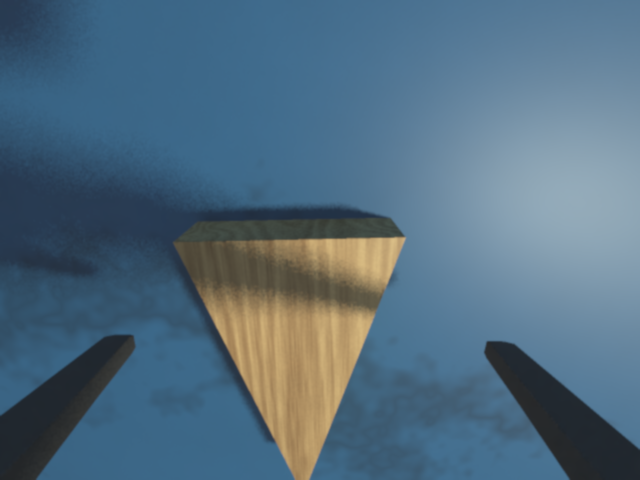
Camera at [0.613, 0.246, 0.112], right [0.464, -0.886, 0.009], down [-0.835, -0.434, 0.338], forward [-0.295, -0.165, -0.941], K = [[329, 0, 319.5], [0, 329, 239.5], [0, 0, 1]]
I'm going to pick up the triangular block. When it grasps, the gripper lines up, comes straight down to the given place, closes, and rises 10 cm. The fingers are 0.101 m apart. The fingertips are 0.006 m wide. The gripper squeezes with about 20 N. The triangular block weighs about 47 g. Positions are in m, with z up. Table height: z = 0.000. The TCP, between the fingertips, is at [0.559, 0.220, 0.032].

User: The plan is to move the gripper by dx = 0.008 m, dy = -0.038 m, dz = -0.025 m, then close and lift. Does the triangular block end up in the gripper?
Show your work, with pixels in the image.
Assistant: Open fingertips: [276, 321] and [546, 326]
Their height above the table: 0.007 m
Way in: a finger hits the triangular block at [270, 339].
Answer: No.
